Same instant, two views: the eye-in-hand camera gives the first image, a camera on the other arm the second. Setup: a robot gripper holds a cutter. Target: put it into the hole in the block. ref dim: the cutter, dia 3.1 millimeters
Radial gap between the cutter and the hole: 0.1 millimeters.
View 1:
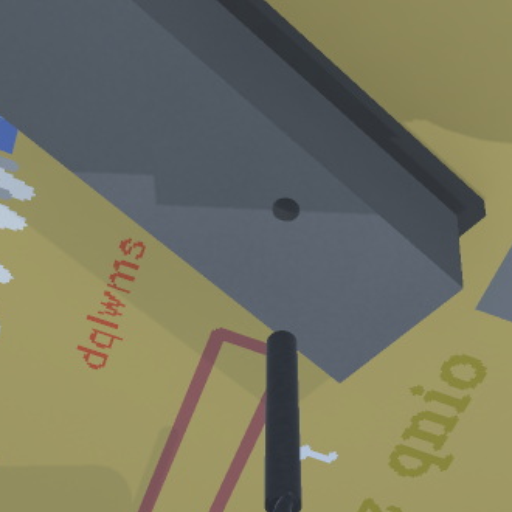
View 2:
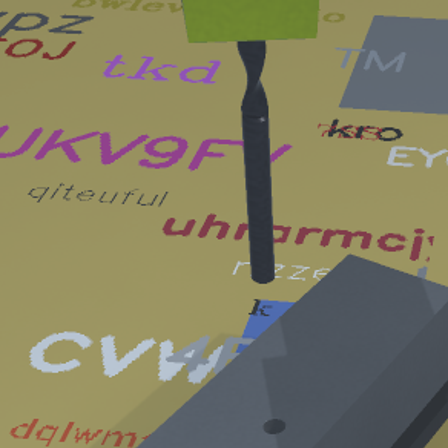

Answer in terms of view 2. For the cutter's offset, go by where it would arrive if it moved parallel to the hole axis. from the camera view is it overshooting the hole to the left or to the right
to the right

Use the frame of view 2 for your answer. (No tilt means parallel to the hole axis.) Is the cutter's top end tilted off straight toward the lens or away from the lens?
Toward the lens, 5 degrees.

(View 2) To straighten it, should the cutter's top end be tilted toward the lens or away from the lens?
Away from the lens, 5 degrees.

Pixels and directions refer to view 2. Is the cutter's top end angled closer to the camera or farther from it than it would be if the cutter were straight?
It's angled closer to the camera.

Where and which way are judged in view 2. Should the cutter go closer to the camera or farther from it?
Farther

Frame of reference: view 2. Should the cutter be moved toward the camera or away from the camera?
away from the camera

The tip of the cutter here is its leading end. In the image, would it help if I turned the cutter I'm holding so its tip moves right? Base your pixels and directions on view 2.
Yes

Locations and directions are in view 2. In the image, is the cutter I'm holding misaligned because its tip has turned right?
No

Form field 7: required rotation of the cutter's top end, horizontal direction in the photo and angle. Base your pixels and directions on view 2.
Left, 3°
